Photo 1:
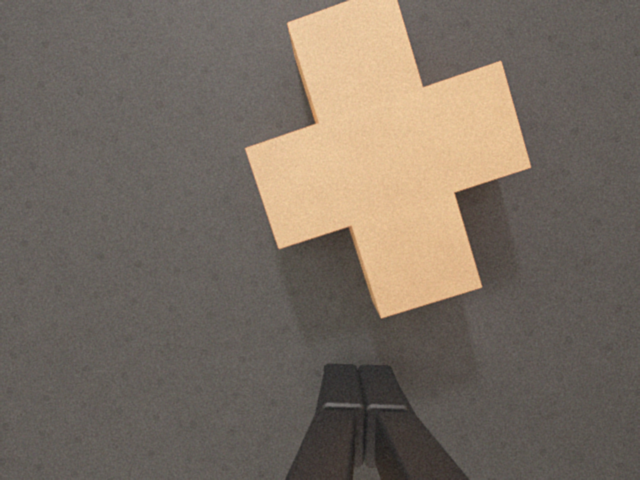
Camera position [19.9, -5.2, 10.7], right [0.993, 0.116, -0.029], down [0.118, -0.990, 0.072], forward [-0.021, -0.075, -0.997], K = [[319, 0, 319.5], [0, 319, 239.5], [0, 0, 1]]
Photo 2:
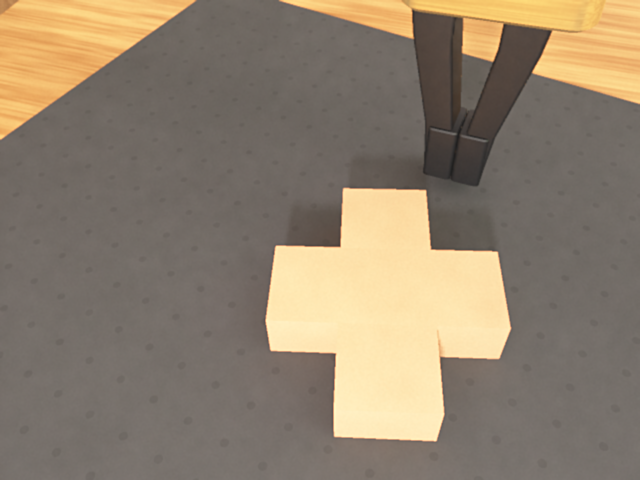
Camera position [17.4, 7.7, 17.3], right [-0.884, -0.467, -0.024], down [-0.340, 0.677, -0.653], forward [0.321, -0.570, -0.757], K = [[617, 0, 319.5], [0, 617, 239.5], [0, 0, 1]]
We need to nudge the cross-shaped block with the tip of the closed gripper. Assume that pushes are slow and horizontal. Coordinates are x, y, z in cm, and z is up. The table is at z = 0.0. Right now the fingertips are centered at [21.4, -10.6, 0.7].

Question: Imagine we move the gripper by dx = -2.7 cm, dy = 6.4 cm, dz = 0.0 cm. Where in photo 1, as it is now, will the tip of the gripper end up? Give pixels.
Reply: [297, 179]

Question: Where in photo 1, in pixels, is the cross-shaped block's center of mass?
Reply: [381, 163]

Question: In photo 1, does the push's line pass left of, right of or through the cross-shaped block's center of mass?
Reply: Left of it

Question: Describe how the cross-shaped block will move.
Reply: It slides, and turns clockwise by about 25° (seen from above).
